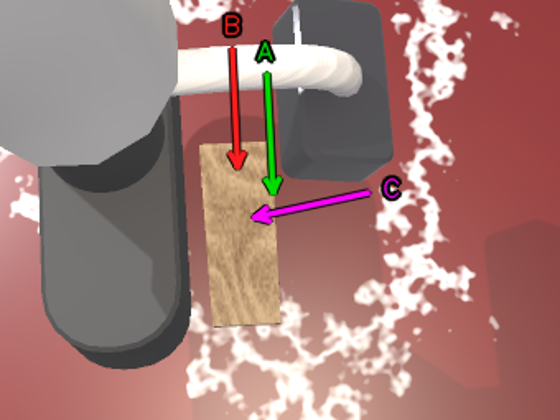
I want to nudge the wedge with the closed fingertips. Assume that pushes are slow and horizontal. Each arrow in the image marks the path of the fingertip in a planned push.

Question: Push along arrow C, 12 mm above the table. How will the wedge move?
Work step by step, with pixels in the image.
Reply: The push goes from [367, 192] to [255, 217].
In the image, it goes mostly left.
The center of mass is at [240, 218].
The push's line passes through the center of mass.
Pushing left, through the center of mass, slides it with almost no turn.
Answer: It slides along with almost no turn.
